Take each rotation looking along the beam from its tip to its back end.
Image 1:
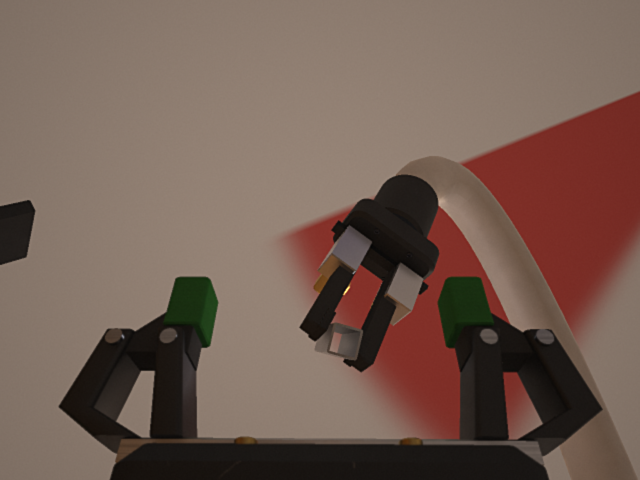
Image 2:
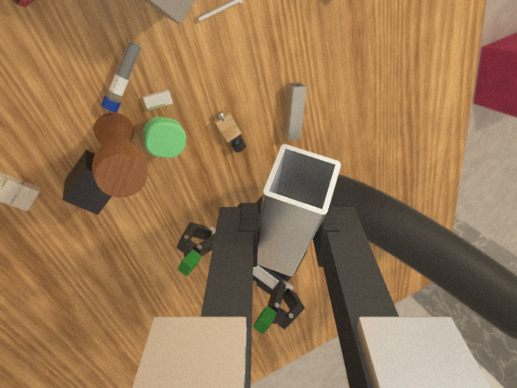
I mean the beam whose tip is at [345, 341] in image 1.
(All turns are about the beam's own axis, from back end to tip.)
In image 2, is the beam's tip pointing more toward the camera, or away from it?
away
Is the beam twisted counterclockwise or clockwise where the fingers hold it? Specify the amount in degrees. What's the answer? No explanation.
counterclockwise, 20°
